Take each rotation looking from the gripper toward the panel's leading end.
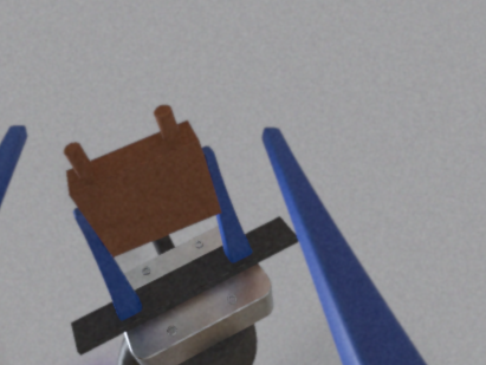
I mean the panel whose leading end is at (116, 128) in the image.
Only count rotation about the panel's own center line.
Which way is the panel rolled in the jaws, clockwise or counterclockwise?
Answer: Counterclockwise
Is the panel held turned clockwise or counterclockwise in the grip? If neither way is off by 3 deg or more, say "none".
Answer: Counterclockwise
